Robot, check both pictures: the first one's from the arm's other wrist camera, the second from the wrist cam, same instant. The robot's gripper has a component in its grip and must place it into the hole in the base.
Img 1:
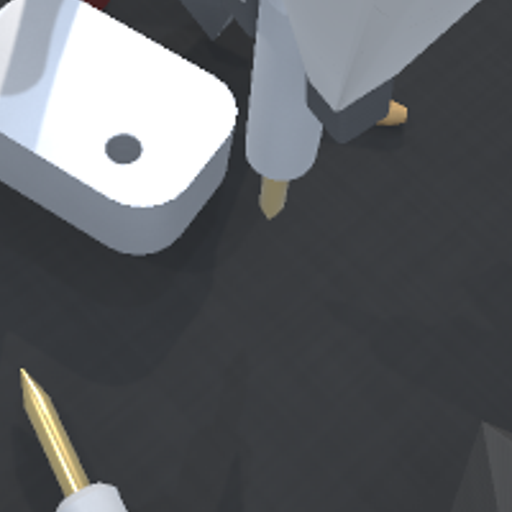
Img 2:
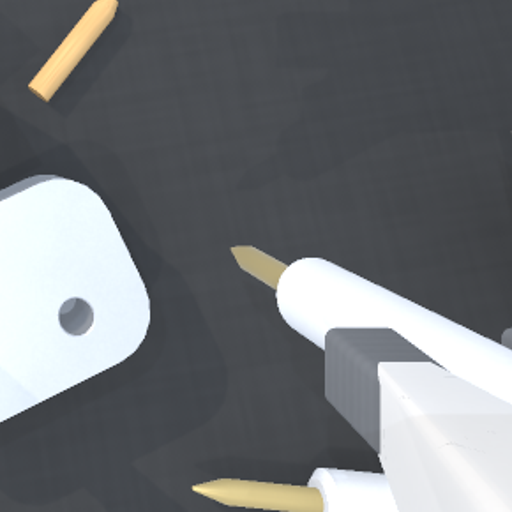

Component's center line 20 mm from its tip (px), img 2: (278, 276)
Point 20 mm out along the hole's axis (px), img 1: (125, 96)
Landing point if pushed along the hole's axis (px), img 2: (221, 244)
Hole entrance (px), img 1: (123, 148)
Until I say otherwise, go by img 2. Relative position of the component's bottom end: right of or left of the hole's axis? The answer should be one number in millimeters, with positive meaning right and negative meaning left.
+34.5
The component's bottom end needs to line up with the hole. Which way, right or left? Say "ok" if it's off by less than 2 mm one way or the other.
Left
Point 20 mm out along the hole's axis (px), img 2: (96, 341)
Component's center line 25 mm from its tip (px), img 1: (278, 165)
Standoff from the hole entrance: 6.2 mm
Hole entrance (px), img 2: (76, 317)
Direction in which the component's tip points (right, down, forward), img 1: [-0.10, 0.47, 0.88]
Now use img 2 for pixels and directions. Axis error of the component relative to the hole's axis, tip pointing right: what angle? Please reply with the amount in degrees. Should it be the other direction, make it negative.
-2
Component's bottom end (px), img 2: (232, 248)
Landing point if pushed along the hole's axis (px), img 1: (265, 231)
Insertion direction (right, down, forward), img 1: [-0.17, 0.55, 0.82]
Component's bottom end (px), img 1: (269, 217)
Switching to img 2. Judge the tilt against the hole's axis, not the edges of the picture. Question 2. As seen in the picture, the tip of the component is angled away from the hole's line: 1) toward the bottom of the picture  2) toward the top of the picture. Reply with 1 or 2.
2
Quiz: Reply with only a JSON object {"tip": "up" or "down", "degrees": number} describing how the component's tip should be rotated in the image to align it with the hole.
{"tip": "down", "degrees": 7}
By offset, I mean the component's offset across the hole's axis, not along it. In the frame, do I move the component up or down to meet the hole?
down
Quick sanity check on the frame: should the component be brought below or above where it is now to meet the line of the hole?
Below
